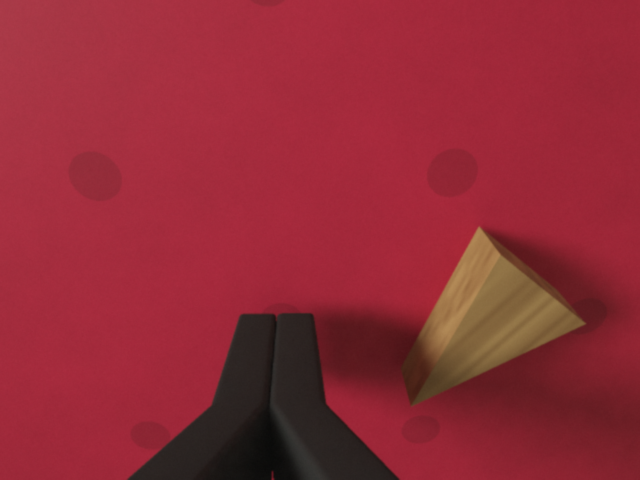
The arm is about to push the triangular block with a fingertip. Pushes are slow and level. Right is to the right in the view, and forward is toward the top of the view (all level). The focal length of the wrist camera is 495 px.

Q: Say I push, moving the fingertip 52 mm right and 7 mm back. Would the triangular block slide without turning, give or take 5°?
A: No

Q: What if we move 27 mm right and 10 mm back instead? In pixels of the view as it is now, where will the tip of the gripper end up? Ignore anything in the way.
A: [377, 379]

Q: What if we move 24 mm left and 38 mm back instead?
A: [199, 456]
